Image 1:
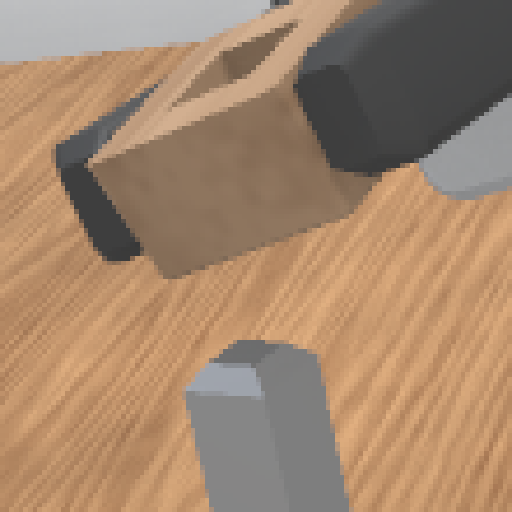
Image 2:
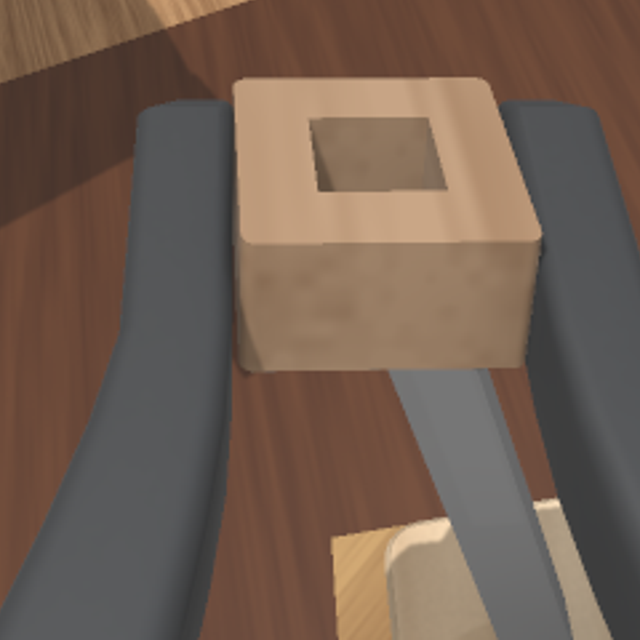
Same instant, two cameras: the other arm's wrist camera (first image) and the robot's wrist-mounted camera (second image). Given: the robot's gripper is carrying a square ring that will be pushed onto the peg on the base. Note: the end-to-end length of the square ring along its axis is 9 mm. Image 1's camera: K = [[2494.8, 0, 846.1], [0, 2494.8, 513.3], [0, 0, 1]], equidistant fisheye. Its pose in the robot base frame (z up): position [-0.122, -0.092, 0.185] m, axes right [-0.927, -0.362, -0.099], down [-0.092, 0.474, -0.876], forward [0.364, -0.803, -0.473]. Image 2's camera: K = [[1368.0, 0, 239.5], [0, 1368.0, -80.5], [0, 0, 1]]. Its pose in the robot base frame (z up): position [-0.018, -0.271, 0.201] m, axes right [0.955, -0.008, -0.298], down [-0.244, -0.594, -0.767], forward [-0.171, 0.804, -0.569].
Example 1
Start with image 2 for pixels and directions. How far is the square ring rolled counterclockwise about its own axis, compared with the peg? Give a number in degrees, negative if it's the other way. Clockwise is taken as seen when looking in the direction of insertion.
3
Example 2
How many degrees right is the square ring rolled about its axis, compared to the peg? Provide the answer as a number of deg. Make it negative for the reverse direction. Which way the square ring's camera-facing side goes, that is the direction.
3
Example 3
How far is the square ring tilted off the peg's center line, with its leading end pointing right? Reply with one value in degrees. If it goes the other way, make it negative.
-20
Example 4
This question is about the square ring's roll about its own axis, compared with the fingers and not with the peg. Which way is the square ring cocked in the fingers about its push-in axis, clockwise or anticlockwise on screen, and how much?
anticlockwise, 2°
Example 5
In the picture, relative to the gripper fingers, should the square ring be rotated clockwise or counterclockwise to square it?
It should be rotated clockwise.
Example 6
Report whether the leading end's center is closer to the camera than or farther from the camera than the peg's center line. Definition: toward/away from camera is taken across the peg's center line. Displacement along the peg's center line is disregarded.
Closer
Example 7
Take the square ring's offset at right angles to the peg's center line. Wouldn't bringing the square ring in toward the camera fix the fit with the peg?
No
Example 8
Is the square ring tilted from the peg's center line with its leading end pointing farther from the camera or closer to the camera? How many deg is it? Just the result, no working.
Closer, 7°
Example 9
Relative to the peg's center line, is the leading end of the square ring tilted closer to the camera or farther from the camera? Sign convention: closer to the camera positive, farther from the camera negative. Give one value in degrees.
7
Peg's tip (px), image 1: (246, 352)
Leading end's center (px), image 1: (310, 182)
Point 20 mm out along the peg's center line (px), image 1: (183, 51)
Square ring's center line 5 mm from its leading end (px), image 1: (270, 119)
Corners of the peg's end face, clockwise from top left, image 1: (207, 363), (238, 339), (284, 342), (253, 366)
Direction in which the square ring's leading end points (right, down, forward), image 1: [0.44, 0.76, 0.48]
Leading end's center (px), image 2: (367, 277)
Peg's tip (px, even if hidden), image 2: (390, 235)
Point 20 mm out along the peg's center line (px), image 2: (316, 33)
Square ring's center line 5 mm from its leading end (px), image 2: (371, 212)
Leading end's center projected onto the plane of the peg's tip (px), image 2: (396, 349)
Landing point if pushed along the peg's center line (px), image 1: (332, 291)
